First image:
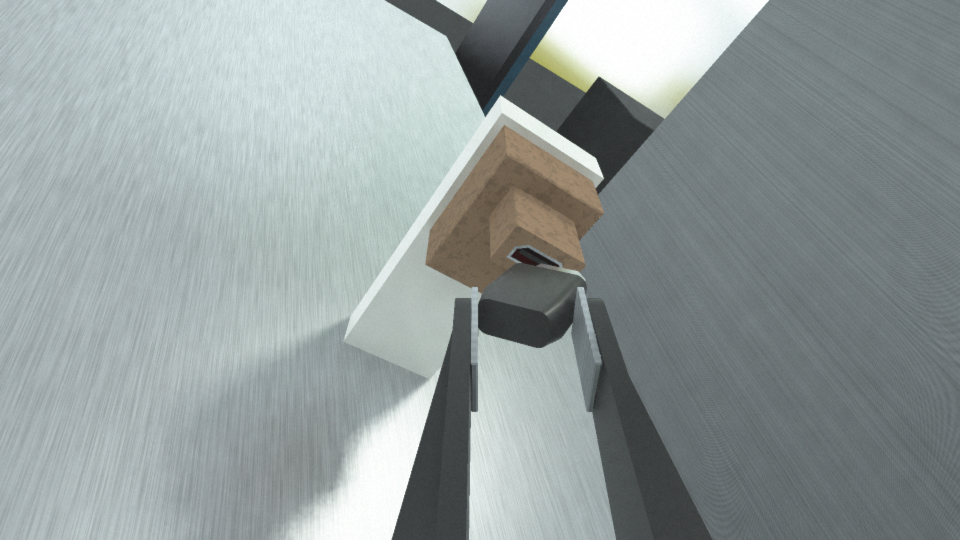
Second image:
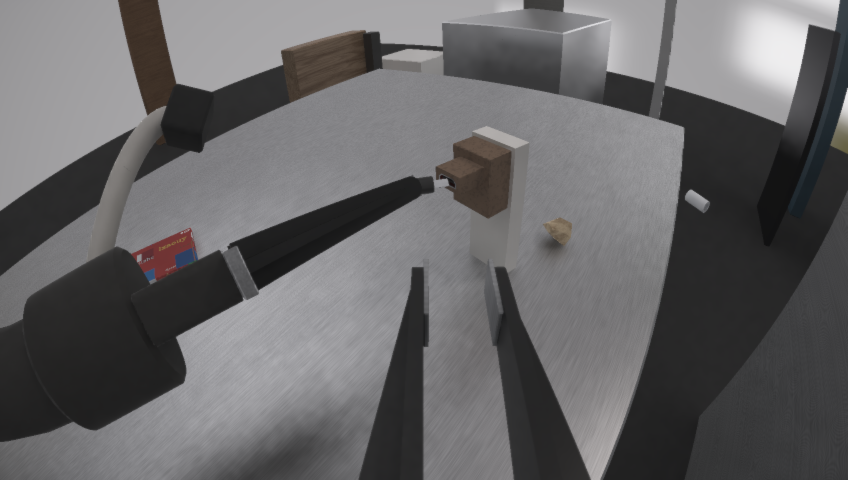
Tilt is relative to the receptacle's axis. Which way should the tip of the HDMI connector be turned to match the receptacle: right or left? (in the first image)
Left

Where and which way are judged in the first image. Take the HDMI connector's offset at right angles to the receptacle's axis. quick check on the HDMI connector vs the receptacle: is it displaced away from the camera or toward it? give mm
away from the camera, 1.7 mm

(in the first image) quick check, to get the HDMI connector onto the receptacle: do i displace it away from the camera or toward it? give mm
toward the camera, 1.7 mm

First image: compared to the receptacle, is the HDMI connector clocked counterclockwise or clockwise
counterclockwise

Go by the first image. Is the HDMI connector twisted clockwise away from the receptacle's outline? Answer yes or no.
No

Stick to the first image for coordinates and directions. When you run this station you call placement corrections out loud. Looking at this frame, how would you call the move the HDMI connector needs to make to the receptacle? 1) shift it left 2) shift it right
1

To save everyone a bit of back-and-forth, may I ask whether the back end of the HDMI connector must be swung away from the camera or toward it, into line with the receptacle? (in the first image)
Away
